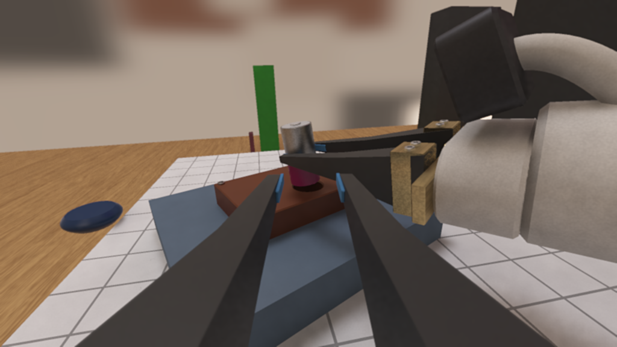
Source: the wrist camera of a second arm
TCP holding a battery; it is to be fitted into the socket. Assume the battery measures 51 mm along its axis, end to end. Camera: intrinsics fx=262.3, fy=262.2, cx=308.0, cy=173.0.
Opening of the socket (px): (308, 185)
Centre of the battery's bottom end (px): (305, 180)
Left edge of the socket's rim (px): (293, 185)
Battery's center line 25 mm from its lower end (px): (300, 153)
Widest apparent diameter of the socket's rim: 30 px
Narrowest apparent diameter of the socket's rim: 12 px
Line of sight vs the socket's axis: 67°
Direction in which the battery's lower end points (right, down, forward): [0.16, 0.92, 0.35]
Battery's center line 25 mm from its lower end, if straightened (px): (304, 153)
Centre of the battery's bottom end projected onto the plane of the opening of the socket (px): (305, 186)
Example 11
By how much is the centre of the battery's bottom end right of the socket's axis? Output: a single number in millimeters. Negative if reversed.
-2.0
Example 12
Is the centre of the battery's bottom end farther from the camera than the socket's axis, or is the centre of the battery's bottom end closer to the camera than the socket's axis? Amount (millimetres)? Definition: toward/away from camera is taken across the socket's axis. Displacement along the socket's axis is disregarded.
Can't tell exactly from this view: probably between 9.0 mm closer and 1.0 mm farther. I'd look again from closer, or from another side.
